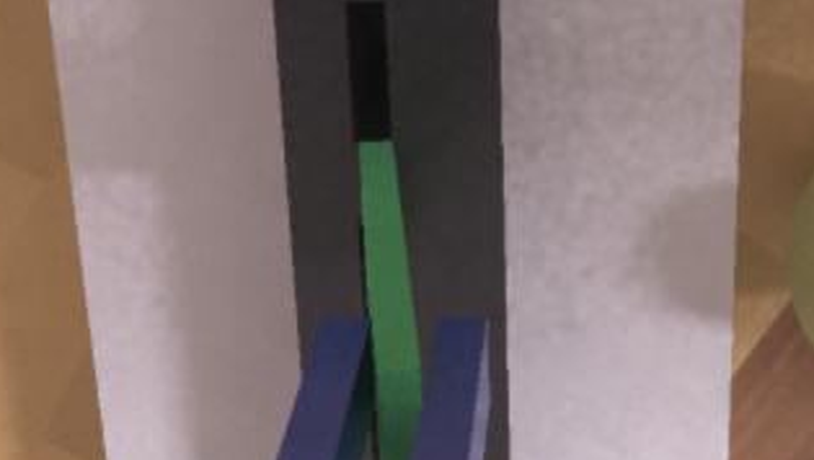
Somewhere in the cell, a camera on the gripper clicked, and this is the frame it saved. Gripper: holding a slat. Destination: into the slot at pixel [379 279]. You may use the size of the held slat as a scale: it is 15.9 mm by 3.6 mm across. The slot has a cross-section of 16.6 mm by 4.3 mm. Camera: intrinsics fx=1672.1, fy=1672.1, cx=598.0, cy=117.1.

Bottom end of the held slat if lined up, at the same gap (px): (379, 286)

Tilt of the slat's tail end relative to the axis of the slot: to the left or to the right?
Right
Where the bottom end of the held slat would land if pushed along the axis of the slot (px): (379, 200)
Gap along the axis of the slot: 1.7 mm
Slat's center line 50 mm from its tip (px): (402, 450)
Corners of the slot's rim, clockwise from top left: (357, 215), (395, 214), (401, 342), (364, 343)

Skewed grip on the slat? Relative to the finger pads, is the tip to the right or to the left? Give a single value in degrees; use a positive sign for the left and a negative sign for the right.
9
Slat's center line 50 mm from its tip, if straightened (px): (340, 455)

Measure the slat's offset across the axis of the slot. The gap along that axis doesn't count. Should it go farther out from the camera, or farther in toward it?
Farther out from the camera, 10.0 mm.

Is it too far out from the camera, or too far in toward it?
Too far in toward the camera, 10.0 mm.
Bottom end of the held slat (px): (378, 206)
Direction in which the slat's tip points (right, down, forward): [-0.16, -0.37, 0.92]

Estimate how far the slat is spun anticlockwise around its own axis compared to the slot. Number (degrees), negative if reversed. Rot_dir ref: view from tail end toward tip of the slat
0

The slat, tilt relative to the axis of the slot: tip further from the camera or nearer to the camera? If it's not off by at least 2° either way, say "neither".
neither

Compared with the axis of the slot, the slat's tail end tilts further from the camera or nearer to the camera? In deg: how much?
Nearer, 1°
